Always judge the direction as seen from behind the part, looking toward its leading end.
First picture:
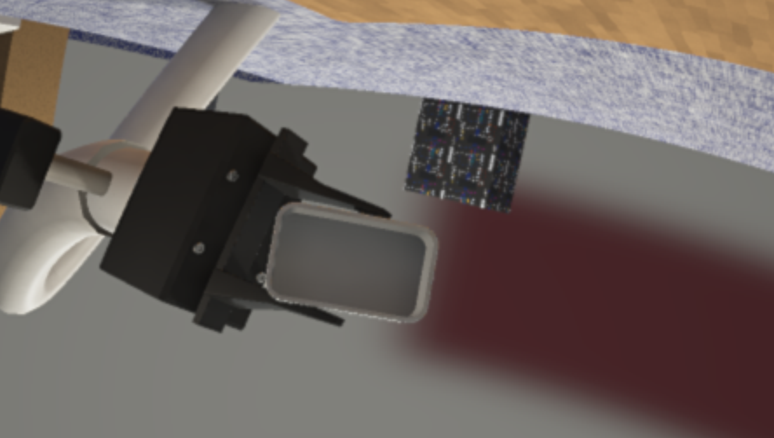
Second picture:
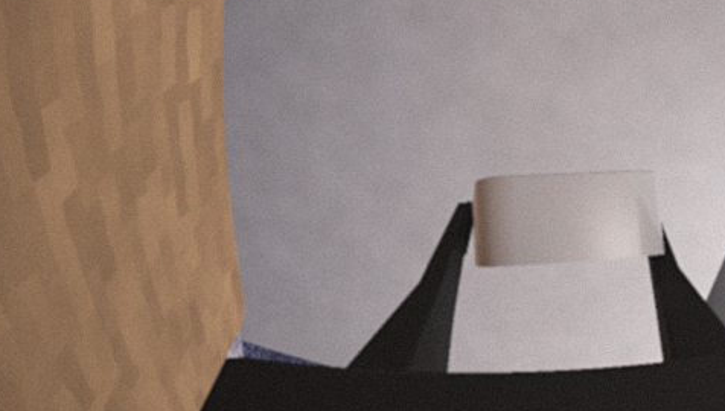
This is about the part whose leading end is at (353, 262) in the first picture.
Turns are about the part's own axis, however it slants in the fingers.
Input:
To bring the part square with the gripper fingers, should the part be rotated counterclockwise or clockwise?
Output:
Counterclockwise
